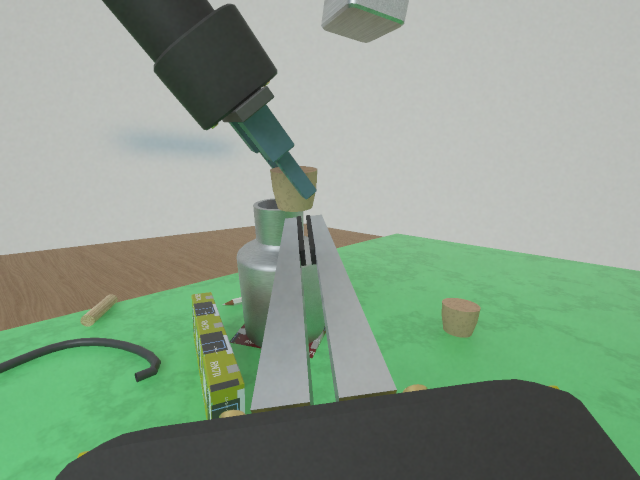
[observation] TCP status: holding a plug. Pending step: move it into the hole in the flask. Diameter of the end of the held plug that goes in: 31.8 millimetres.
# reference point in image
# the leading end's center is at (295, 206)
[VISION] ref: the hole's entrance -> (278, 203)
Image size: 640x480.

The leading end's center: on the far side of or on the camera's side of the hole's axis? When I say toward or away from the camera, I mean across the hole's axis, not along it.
camera's side
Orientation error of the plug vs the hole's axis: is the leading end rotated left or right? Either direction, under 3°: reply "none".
none
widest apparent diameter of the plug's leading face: 35 px
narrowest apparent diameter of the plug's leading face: 10 px
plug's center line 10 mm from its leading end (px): (294, 193)
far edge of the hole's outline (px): (278, 198)
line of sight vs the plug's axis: 74°
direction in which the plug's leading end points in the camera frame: [0.00, 0.93, 0.38]
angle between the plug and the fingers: 35°
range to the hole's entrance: 24.8 cm
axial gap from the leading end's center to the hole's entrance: 2 mm
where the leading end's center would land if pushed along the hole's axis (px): (295, 209)
